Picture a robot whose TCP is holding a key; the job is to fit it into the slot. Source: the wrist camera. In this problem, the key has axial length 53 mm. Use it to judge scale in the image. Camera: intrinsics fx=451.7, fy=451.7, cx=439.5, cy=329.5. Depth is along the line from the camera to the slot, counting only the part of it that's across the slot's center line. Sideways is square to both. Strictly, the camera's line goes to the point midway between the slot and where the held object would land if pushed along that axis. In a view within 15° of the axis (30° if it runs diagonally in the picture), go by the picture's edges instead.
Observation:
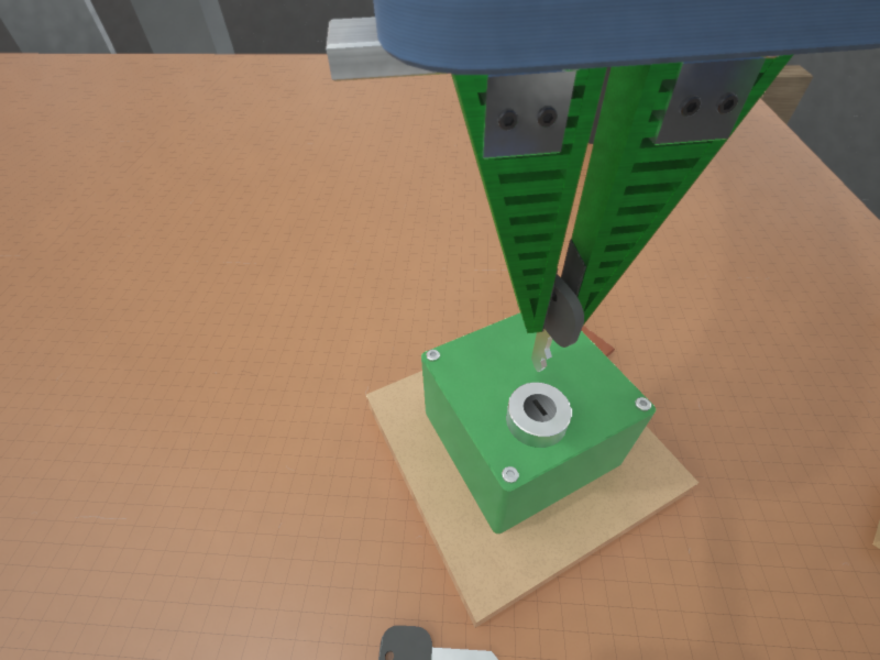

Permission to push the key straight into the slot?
Not yet. Tilt the key's tail end 8 degrees farther from the camera, pivoting on its tip. Shift the key 4.6 mm right and 2.0 mm closer to the camera. Then slide it straight in.
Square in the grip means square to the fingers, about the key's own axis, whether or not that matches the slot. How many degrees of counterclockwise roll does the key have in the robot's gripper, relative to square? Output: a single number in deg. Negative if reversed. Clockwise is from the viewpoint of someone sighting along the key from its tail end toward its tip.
19
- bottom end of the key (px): [538, 368]
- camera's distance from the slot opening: 20.4 cm
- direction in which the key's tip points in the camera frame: [0.06, 0.55, 0.83]
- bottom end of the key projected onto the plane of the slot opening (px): [530, 400]
